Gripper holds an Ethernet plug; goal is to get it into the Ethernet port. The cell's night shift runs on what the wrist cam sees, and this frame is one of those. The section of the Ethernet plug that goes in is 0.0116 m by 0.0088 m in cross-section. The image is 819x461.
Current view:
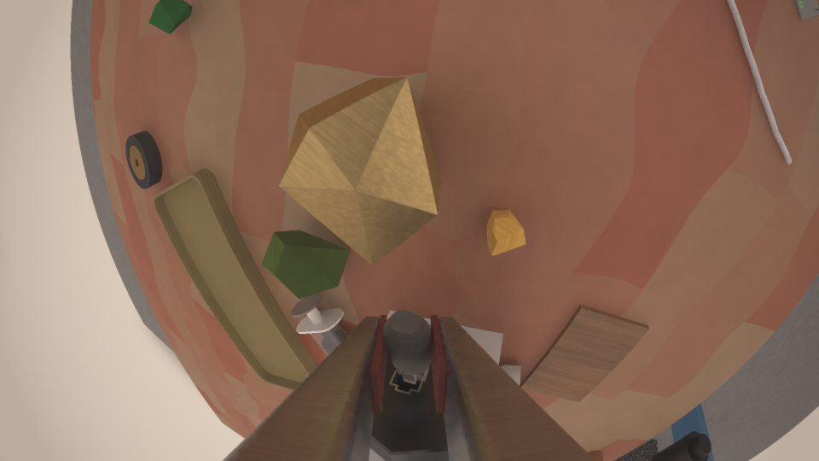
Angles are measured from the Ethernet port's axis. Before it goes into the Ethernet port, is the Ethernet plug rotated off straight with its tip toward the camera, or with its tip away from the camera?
It's rotated with its tip away from the camera.

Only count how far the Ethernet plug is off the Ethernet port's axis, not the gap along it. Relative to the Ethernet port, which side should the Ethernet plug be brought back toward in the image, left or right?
Left

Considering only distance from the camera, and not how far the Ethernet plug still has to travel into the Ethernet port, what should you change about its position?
Move it farther from the camera

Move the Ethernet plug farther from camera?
Yes

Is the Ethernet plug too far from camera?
No

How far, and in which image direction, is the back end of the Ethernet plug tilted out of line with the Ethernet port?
4° to the left
